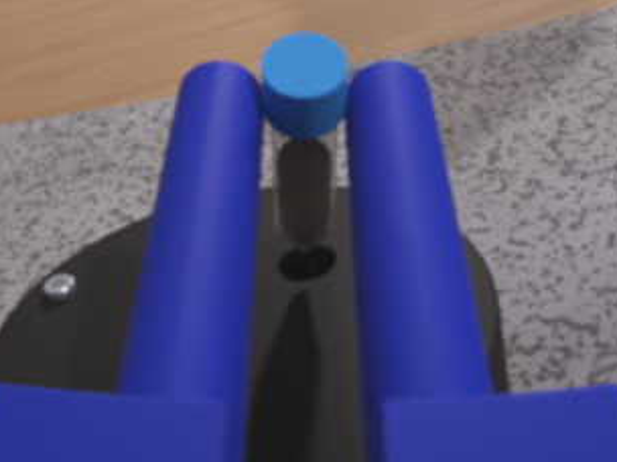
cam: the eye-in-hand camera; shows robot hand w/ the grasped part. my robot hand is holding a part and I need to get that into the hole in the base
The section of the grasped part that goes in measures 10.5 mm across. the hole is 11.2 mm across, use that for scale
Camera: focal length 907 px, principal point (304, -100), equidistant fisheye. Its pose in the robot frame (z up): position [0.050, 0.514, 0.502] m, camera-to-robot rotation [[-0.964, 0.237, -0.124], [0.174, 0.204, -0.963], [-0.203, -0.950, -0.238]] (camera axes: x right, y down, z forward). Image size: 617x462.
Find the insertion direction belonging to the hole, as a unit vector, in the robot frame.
[0.00, 0.00, -1.00]
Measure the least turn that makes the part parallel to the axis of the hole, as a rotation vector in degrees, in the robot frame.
[26, 7, 0]
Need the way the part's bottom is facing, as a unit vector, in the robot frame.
[0.11, -0.43, -0.89]
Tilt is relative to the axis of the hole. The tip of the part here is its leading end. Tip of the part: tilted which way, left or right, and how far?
7° to the left
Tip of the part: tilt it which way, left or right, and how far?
7° to the right
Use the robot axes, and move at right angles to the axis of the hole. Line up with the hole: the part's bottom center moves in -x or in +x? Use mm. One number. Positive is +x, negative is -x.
0.4
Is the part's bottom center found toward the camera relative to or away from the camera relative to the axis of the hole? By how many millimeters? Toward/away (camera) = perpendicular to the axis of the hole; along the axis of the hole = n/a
toward, 0.7 mm
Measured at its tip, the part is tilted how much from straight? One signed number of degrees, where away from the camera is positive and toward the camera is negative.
+26°
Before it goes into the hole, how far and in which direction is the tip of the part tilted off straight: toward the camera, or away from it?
26° away from the camera
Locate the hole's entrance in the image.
(306, 262)
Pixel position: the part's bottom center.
(304, 246)
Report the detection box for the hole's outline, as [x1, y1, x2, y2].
[277, 244, 335, 280]
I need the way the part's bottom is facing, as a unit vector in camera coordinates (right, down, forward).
[0.00, 0.79, 0.62]
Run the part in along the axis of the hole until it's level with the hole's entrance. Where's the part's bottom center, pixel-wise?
(308, 263)
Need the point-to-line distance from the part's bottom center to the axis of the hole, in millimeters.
0.8 mm
